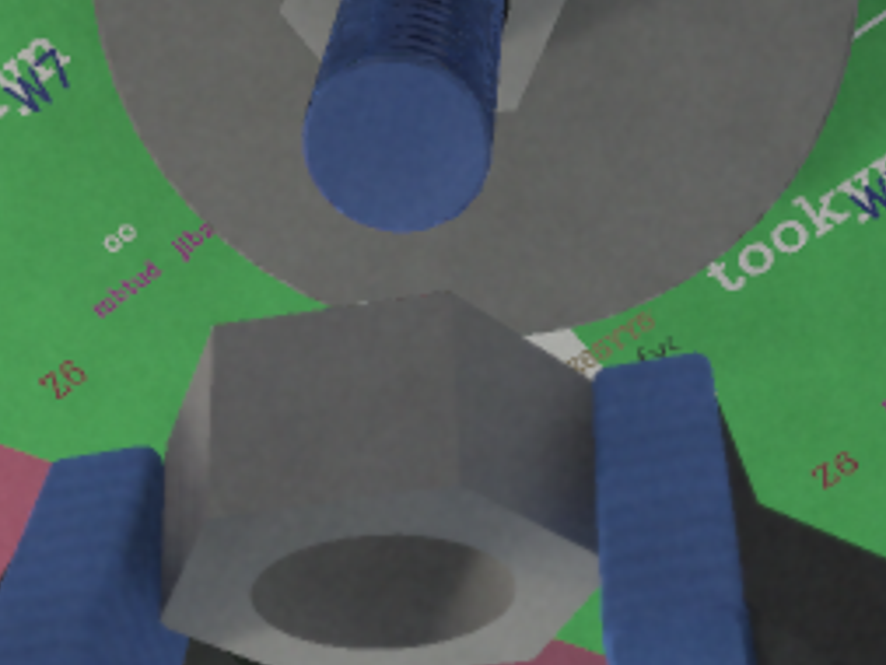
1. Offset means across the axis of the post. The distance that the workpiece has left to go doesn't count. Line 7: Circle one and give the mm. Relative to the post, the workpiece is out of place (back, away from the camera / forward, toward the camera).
Back, away from the camera, 4.6 mm

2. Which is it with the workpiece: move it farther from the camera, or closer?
Move it closer to the camera, 4.6 mm.

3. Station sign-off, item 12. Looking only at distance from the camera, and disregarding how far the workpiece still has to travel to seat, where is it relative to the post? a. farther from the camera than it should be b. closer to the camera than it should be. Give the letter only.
a

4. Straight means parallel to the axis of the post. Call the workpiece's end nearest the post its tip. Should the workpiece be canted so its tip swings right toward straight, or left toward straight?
Right

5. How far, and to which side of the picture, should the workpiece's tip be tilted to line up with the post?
9° to the right

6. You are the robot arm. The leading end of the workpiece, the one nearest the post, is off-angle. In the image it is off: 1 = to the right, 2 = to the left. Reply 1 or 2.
2

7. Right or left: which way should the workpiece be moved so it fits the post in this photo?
left

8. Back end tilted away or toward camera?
away
